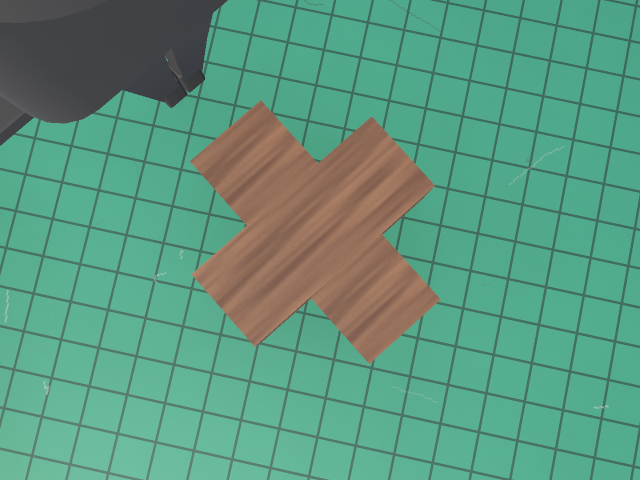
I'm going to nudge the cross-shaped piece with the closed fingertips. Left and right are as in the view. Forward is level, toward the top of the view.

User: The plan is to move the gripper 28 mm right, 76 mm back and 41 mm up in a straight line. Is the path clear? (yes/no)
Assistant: no
